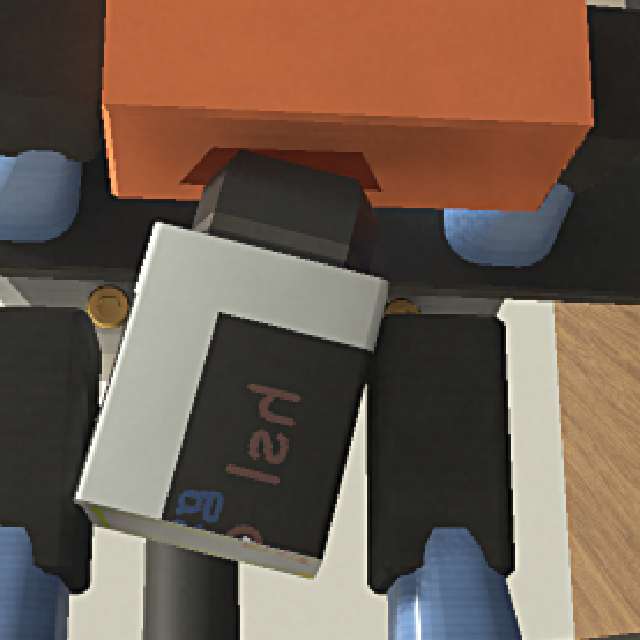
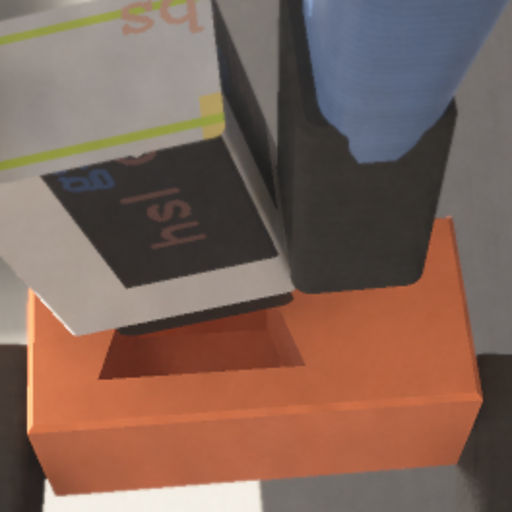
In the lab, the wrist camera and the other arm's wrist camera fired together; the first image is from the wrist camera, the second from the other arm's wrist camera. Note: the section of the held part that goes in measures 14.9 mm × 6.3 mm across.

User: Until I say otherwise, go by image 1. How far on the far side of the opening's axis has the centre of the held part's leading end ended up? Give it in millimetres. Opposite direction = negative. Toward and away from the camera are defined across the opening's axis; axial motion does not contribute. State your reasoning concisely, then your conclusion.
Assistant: Image 1: tip at (297, 177), opening at (284, 169)
Image 2: tip at (208, 291), opening at (200, 329)
Let g be the gap along the axis, d the offset away from image 1's camera, and s the offset to the right in image 1
s ≈ 1.1 mm
In image 1 it looks 0.6 mm out along the axis: 0.92 g + 0.39 d = 0.6
In image 2 it looks 3.2 mm out along the axis: 0.45 g - 0.89 d + 0.03 s = 3.2
Solving: g = 1.8 mm, d = -2.7 mm
Answer: -2.7
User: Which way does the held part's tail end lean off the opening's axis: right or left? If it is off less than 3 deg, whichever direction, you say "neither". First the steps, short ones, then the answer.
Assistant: Tip at (297, 177)
30 mm back along its center line: (200, 539)
If it were straight, that would be at (296, 551)
The difference has a component of 96.4 px left
At about 13.47 px/mm, that's 96.4 / 13.47 = 7.2 mm
Its tail end leans asin(7.2 / 30) = 14° that way, so its tip points right
Answer: left
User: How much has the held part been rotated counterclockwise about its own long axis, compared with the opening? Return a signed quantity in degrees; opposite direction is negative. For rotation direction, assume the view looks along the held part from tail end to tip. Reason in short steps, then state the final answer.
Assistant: Across its tip, its midline runs from (220, 157) to (375, 197)
Matched to the opening, that would run from (220, 156) to (374, 198)
So it's rolled about 2° counterclockwise
Answer: 2
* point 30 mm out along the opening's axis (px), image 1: (281, 532)
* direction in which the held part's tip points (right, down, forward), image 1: [0.23, -0.92, 0.31]
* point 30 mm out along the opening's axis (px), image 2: (180, 117)
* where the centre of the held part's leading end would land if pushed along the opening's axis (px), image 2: (209, 301)
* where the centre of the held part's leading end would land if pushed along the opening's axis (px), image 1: (297, 156)
